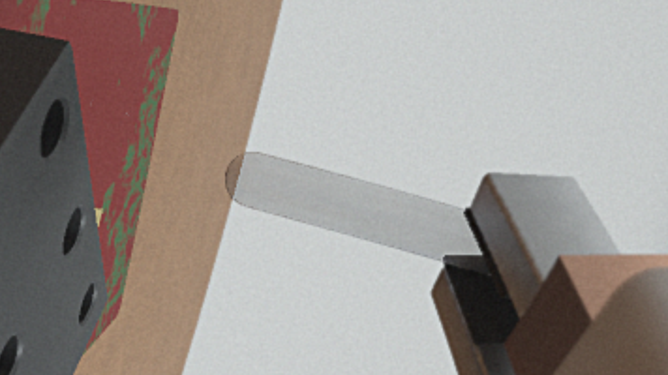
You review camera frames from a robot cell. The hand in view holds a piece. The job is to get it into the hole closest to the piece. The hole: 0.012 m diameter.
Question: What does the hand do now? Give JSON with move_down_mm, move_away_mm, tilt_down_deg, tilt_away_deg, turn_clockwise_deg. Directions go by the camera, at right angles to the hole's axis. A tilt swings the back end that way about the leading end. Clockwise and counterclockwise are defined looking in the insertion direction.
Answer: {"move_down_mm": 0.2, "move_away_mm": -0.2, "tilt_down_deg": 0, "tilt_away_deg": 0, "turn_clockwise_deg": 0}
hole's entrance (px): (55, 129)
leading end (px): (226, 172)
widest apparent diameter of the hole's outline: 60 px
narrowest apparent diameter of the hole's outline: 22 px
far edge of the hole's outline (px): (65, 132)
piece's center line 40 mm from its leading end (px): (430, 228)
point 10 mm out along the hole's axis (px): (101, 141)
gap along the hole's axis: 35.4 mm
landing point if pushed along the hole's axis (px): (55, 128)
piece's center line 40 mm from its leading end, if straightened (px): (430, 228)
